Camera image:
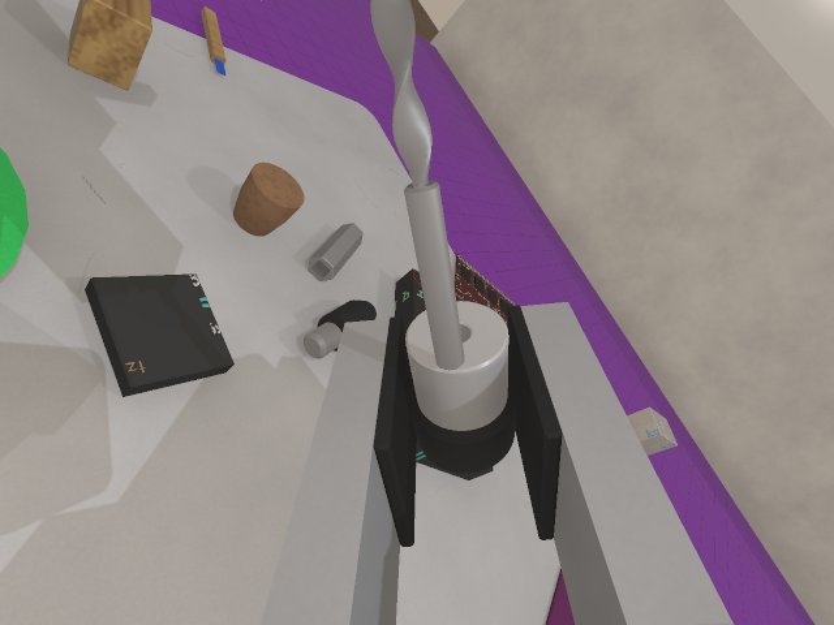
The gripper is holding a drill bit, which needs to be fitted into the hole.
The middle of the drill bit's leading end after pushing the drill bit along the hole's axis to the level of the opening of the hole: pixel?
[452, 373]
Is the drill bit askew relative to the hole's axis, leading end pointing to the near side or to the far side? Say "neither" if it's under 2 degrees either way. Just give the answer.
Near side
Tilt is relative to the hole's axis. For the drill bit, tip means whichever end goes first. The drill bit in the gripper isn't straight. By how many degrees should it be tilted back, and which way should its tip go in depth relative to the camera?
11.3°, tip away from the camera
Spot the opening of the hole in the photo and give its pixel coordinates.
[456, 332]
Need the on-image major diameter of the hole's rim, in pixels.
29 px
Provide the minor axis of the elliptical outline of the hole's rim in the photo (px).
20 px
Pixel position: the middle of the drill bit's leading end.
[450, 362]
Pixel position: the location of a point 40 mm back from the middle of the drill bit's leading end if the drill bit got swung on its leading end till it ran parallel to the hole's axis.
[414, 36]
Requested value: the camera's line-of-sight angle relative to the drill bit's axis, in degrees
53.7 degrees
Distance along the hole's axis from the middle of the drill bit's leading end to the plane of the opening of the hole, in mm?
2.4 mm
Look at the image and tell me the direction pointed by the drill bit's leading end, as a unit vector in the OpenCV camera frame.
[0.17, 0.86, 0.48]
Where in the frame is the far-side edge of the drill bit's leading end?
[450, 356]
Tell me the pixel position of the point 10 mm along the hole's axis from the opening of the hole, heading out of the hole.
[451, 283]
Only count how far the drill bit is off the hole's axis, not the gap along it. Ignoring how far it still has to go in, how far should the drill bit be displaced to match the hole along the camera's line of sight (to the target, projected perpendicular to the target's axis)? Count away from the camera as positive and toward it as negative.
+8.6 mm
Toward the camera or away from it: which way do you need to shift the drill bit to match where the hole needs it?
Away
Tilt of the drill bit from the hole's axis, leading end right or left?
Right
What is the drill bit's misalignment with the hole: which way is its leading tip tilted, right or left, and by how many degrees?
Right, 2.7 degrees
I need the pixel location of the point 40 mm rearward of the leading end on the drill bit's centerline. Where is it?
[395, 35]
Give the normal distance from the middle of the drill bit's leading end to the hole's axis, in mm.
8.7 mm
